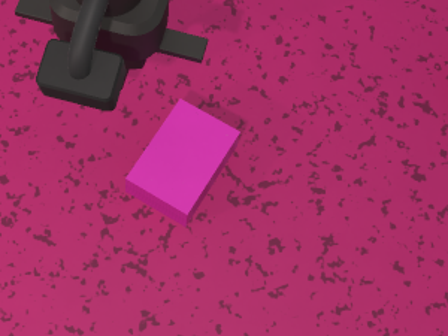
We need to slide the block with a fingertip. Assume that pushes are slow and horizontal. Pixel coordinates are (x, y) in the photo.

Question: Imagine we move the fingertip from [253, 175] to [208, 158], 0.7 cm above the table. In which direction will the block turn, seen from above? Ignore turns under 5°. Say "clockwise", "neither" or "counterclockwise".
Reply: counterclockwise

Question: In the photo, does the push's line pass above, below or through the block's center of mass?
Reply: Above it

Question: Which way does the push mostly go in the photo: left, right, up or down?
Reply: left
